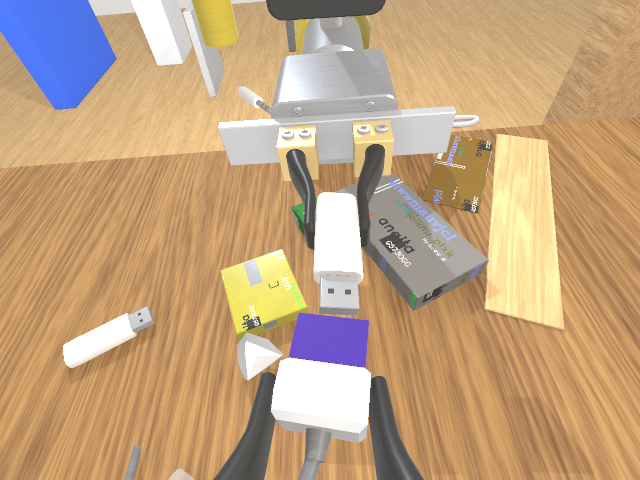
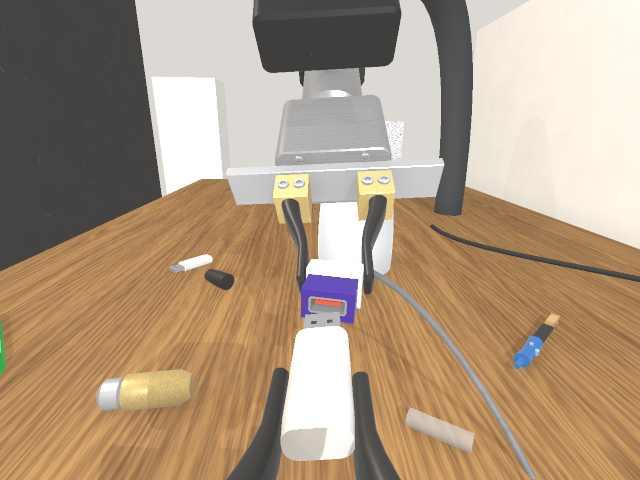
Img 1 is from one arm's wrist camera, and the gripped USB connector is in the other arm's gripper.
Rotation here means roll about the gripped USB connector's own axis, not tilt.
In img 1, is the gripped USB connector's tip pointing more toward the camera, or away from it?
Toward

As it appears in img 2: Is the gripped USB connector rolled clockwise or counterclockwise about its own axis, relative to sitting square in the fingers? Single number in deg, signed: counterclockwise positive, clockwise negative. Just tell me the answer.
9

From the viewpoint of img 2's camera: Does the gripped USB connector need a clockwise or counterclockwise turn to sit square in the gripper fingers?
Clockwise

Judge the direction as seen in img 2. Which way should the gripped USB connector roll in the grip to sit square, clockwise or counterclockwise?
Clockwise
